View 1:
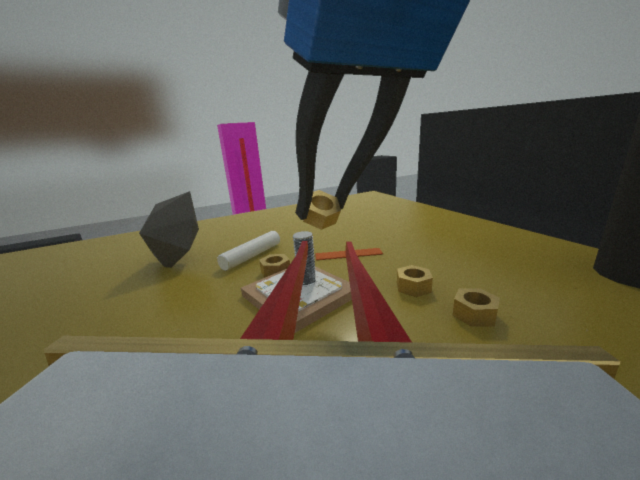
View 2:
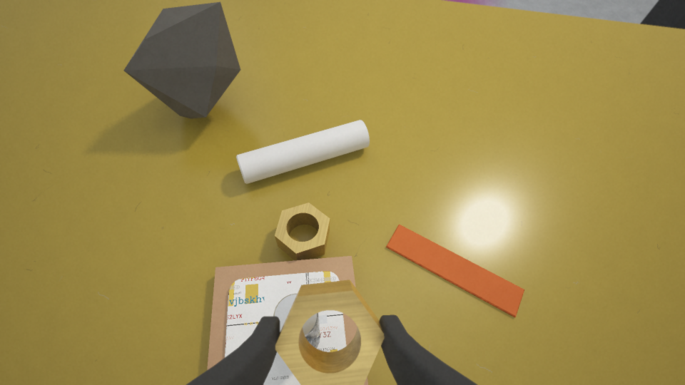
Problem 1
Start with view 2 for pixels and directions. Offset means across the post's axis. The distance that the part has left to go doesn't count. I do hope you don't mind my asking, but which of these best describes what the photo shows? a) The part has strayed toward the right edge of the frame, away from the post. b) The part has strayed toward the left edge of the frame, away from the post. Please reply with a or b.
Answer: a
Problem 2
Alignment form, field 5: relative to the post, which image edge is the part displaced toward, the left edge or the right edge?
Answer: Right edge
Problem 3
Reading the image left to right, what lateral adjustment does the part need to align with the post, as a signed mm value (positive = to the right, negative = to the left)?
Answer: -14.6 mm
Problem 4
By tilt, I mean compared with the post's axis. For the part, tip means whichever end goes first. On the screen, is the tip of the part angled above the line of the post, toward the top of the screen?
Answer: Yes
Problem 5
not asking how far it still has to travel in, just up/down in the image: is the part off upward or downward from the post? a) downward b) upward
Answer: a
